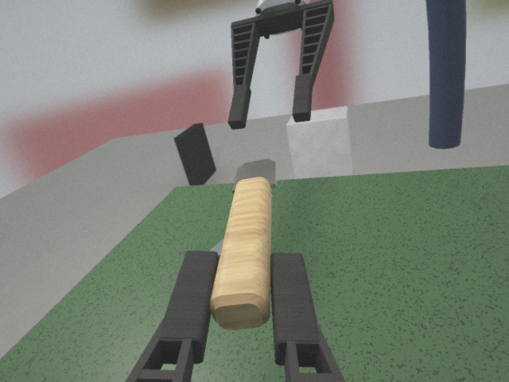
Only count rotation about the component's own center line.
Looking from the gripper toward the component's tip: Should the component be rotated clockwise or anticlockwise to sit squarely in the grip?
Clockwise

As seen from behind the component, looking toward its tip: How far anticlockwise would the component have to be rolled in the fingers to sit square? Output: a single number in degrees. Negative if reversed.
-13.4

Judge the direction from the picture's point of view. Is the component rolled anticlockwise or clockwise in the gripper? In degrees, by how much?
13.4° anticlockwise

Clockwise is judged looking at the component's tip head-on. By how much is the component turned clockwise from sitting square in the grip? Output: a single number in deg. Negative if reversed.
+13.4
